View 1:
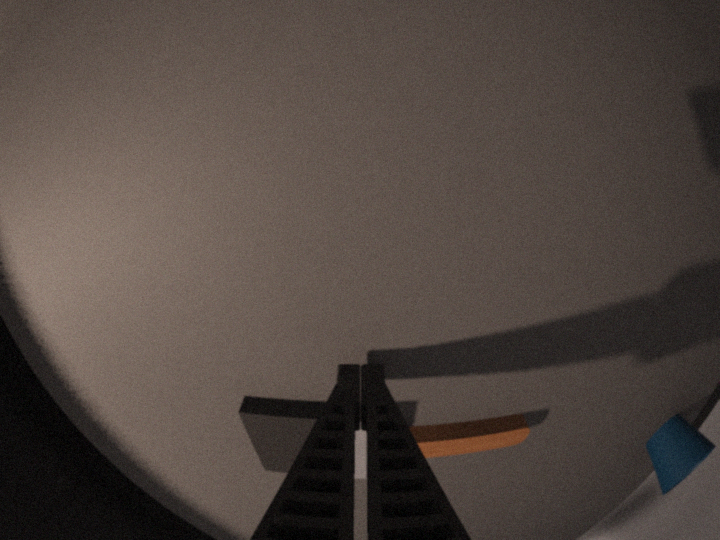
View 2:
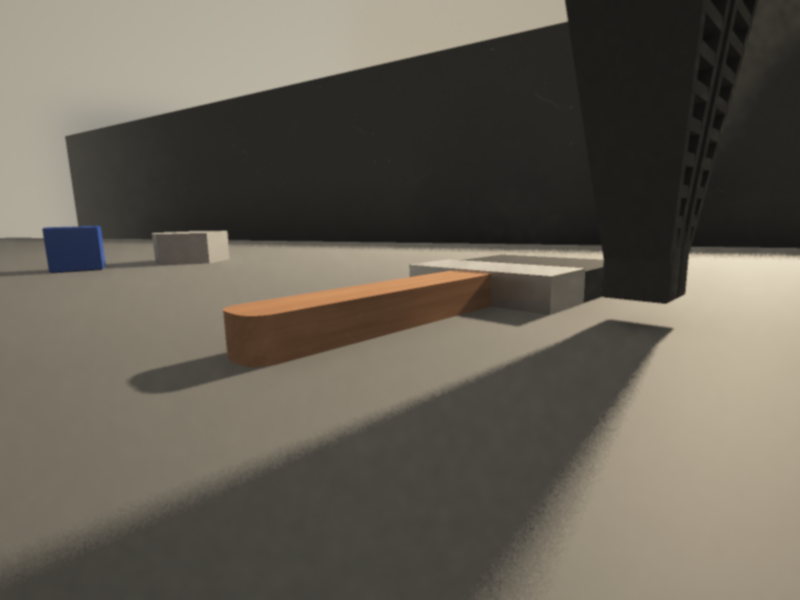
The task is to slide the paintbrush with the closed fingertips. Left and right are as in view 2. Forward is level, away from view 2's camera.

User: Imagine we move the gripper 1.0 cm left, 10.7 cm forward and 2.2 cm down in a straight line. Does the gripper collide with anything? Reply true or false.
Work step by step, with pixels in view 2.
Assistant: Path of the gripper's tip: [643, 296] to [519, 302]
Height above the table: 0.8 cm to -1.4 cm
After 2.2 cm, a finger hits the paintbrush at [571, 271].
Answer: true
